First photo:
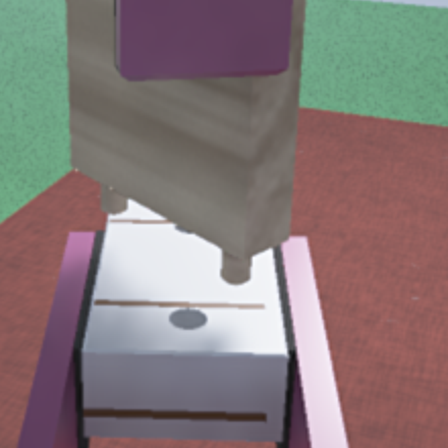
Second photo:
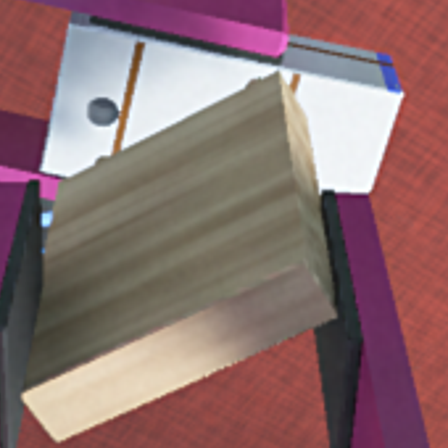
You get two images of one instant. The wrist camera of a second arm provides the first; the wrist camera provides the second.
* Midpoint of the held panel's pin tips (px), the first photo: [171, 242]
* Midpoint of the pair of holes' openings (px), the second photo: [185, 129]
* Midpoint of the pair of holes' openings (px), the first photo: [189, 268]
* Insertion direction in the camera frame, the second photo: [0.04, -0.44, 0.90]
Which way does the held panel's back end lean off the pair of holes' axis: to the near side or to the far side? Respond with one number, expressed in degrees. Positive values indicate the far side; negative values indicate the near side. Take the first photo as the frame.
0
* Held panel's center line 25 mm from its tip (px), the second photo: [179, 203]
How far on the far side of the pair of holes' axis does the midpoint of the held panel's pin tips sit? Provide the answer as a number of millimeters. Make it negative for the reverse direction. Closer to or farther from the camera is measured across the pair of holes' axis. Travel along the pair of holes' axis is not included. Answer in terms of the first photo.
-1
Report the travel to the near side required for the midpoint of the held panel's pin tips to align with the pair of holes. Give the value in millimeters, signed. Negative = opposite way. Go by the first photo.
-1
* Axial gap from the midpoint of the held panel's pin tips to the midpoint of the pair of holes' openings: 6 mm
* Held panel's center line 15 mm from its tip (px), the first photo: [172, 160]
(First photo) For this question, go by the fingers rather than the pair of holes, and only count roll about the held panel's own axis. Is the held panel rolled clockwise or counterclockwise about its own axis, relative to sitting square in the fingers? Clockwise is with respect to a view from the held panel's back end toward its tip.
Counterclockwise
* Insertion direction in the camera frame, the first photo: [-0.02, 0.92, 0.39]
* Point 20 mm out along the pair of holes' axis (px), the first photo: [191, 161]
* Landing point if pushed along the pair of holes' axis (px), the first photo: [170, 272]
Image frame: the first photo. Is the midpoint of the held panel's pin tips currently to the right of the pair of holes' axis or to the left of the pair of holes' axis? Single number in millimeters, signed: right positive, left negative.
-3
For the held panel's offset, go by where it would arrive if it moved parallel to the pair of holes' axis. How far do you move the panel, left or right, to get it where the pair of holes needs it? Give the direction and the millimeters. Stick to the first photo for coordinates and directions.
3 mm right
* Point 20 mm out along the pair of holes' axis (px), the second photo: [184, 186]
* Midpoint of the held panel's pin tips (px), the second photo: [181, 127]
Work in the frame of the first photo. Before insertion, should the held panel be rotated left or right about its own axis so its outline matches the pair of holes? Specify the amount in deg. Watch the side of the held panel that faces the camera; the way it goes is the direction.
43° left
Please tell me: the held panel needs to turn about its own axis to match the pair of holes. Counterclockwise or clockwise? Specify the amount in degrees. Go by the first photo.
43° clockwise
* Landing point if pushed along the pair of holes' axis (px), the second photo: [181, 112]
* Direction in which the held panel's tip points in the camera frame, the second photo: [0.04, -0.44, 0.90]
